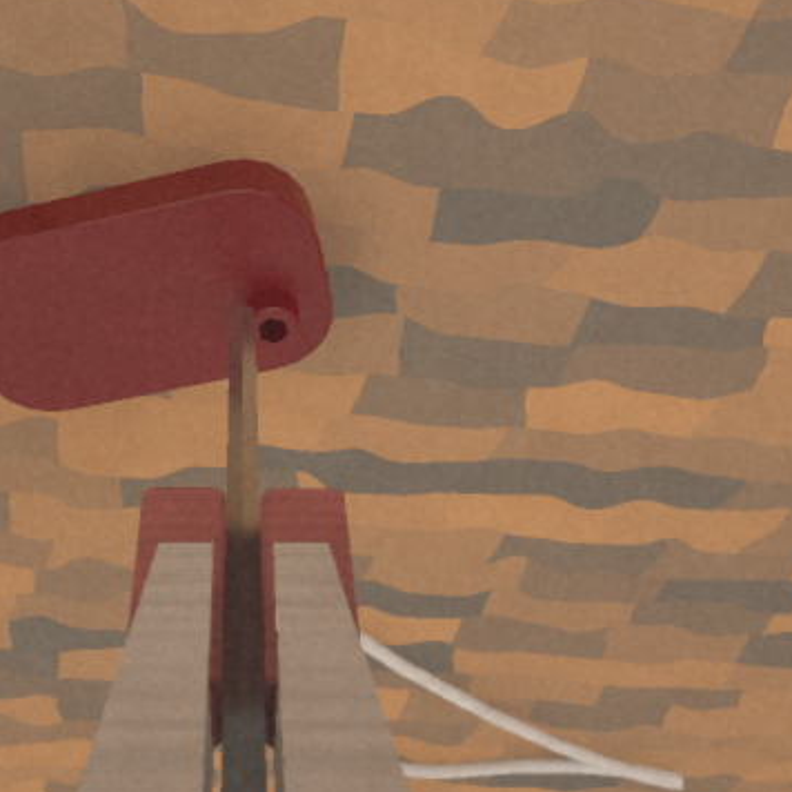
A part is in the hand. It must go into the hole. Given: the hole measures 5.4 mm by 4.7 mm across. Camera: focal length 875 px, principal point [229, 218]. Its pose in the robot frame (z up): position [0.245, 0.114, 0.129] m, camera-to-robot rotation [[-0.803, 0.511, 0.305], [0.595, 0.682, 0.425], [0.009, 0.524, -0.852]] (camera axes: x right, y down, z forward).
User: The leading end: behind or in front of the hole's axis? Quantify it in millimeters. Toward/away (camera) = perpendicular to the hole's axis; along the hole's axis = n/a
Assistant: in front, 3.9 mm
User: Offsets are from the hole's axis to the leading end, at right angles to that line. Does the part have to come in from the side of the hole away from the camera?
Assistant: No
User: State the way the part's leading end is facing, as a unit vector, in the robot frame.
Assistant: [0.02, 0.06, -1.00]
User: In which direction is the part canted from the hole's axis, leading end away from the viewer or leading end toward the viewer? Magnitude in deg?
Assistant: away, 3.7°
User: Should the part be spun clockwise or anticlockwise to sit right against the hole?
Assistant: anticlockwise
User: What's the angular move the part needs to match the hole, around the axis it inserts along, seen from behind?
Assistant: 13.8 degrees counterclockwise
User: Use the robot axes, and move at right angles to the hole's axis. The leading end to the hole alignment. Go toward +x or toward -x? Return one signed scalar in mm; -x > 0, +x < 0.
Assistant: 1.9
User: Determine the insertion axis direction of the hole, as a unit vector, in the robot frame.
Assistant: [0.00, 0.00, -1.00]
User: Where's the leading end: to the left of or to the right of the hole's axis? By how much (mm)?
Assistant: left, 4.8 mm
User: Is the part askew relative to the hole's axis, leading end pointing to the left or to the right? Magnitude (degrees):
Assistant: right, 1.0°
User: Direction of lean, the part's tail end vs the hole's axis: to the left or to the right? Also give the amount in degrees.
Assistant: left, 1.0°
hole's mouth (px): [273, 330]
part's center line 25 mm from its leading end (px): [242, 418]
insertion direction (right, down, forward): [-0.01, -0.52, 0.85]
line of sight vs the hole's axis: 39.1°
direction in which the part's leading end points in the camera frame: [0.01, -0.47, 0.88]
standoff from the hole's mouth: 0.3 mm
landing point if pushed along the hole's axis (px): [242, 313]
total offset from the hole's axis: 6.2 mm
